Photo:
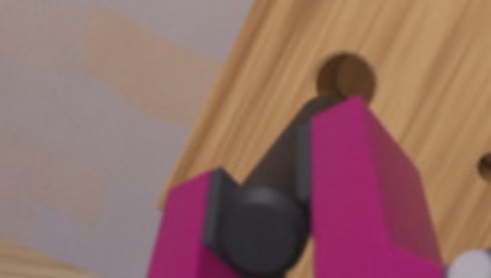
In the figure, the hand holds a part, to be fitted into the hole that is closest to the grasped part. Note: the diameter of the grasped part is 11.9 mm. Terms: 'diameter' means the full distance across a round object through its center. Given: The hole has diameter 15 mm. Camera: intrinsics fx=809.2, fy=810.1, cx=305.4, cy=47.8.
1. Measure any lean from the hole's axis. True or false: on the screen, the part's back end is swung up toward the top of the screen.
False
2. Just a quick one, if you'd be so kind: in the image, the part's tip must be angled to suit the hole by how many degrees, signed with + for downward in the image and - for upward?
+4°
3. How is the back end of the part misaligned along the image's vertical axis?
Tilted down
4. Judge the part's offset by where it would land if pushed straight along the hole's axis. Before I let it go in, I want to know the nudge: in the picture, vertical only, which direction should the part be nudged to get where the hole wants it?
Up
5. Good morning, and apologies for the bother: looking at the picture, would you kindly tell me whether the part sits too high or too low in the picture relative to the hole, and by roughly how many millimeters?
Too low, by 5 mm
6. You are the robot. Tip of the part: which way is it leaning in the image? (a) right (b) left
b
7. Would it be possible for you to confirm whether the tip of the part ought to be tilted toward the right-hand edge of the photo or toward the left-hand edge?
It ought to be tilted toward the right-hand edge.
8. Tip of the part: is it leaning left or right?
Left.
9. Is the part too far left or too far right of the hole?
right
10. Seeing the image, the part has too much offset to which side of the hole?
The right
